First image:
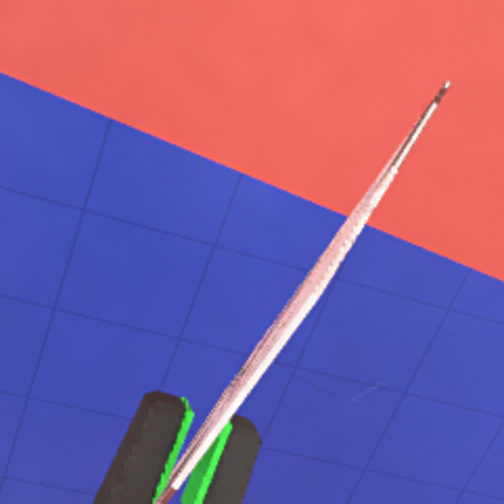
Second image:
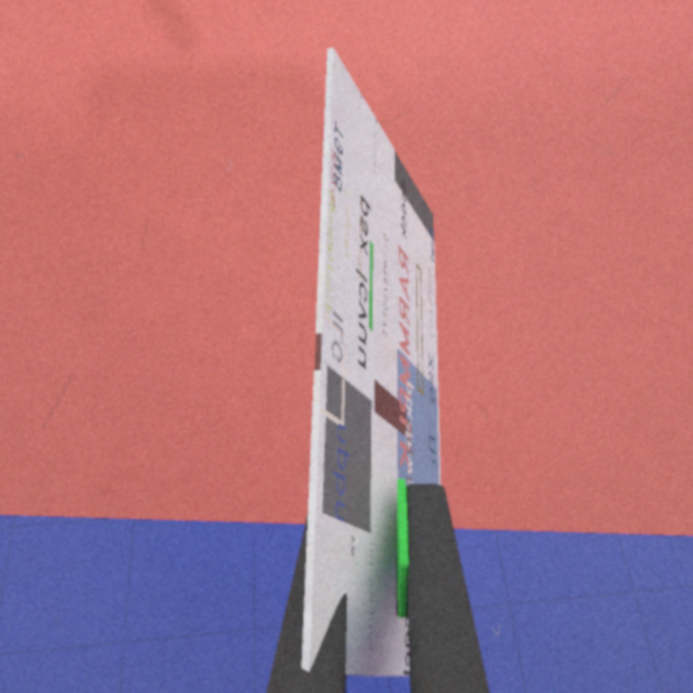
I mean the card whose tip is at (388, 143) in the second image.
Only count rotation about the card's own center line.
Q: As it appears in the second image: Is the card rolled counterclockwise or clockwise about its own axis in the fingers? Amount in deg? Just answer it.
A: Counterclockwise, 20°
